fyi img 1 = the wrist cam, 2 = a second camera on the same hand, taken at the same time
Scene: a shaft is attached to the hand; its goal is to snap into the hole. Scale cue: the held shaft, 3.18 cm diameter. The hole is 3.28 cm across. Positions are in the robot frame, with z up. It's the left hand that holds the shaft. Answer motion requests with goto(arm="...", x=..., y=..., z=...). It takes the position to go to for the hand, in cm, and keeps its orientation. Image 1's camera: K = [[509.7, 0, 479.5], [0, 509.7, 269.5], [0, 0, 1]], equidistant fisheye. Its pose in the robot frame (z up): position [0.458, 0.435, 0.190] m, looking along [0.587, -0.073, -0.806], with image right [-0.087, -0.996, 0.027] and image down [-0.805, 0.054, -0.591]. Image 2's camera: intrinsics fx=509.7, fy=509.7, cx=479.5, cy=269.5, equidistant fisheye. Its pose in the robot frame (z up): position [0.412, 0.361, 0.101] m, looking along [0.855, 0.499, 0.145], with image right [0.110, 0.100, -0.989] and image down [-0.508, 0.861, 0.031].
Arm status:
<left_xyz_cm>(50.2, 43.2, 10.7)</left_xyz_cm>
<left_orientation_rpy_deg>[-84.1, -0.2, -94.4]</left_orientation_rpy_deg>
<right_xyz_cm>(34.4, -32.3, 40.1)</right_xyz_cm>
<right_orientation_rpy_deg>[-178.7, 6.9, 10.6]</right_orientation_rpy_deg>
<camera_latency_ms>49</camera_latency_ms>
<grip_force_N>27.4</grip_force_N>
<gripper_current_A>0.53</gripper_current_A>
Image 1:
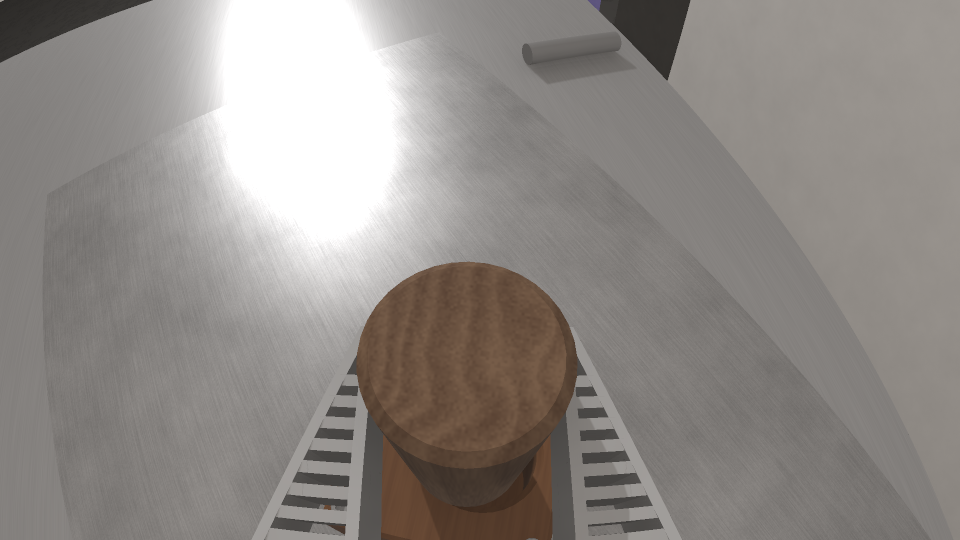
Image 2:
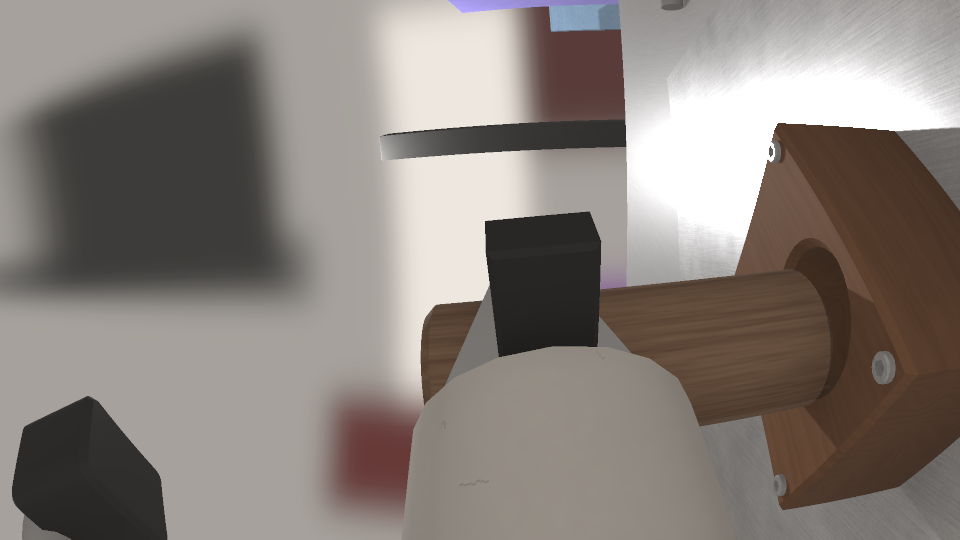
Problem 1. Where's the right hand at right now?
(34.4, -32.3, 40.1)
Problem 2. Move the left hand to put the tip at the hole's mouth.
goto(arm="left", x=50.3, y=42.7, z=10.5)
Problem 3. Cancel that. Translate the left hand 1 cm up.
goto(arm="left", x=50.2, y=43.2, z=11.7)
